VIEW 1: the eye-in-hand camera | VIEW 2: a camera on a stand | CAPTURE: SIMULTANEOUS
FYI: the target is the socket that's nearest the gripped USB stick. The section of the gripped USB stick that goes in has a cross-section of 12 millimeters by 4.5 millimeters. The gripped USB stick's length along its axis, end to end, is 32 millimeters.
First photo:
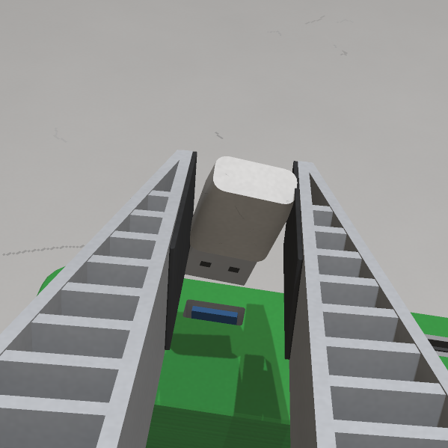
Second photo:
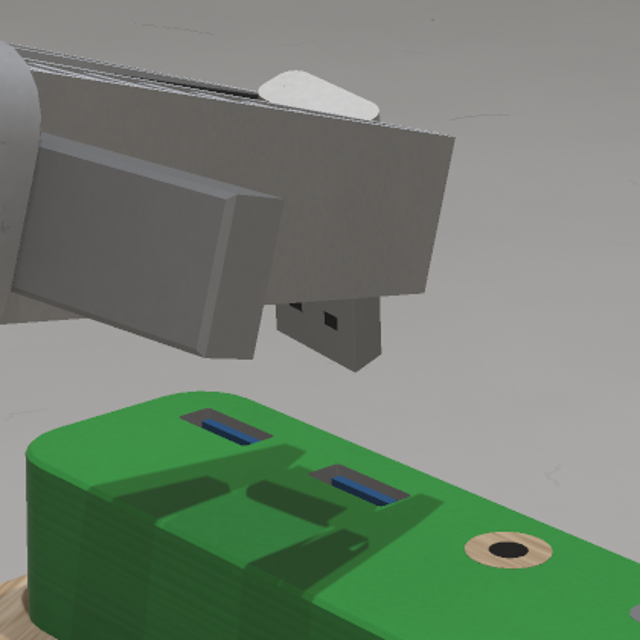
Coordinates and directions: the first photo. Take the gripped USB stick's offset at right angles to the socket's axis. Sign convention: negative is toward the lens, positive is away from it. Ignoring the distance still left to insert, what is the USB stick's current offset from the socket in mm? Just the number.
-5.0
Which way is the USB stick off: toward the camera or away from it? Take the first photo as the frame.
Toward the camera, 5.0 mm.
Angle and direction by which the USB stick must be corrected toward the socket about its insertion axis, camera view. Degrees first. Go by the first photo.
5° clockwise
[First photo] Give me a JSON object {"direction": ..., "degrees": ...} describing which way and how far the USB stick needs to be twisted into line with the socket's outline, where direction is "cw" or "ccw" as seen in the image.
{"direction": "cw", "degrees": 5}
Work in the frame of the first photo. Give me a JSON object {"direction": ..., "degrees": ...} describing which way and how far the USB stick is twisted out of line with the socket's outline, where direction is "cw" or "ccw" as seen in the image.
{"direction": "ccw", "degrees": 5}
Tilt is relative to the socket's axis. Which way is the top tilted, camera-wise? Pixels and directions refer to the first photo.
Toward the camera.
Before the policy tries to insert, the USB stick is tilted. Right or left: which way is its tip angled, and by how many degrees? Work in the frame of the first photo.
Left, 10 degrees
